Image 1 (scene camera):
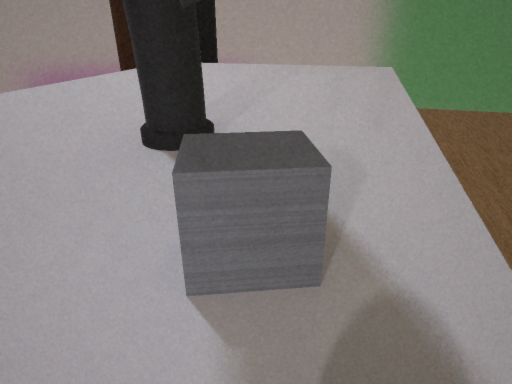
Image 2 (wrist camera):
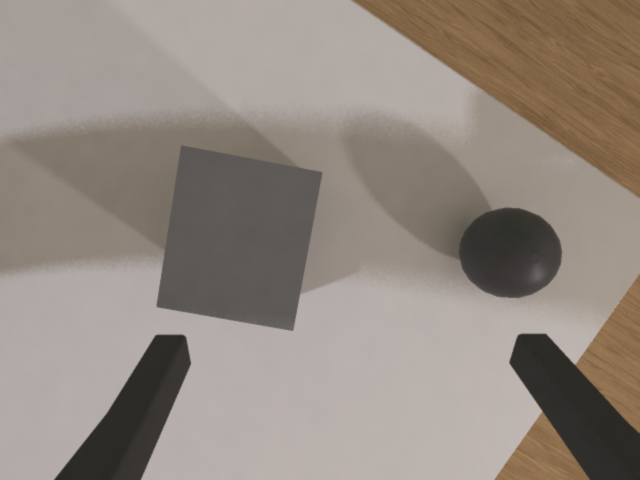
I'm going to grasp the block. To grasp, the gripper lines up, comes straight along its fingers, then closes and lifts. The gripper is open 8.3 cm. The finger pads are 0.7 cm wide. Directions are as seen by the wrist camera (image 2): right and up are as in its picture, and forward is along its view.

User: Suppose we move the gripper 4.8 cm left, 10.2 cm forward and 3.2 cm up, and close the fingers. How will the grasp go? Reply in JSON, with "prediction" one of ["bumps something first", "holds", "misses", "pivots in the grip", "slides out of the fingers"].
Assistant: {"prediction": "holds"}
